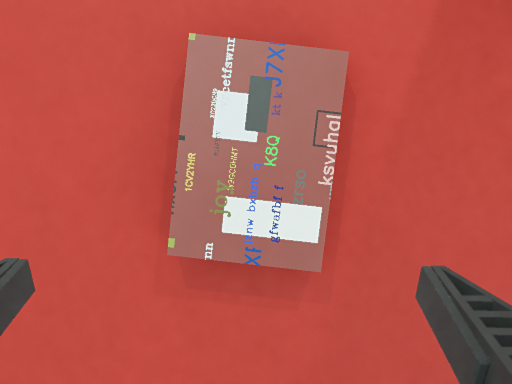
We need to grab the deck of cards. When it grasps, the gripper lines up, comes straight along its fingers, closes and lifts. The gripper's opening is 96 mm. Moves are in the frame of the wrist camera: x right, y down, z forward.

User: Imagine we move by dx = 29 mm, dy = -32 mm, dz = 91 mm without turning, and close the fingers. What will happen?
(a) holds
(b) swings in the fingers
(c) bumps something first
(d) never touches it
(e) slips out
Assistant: c
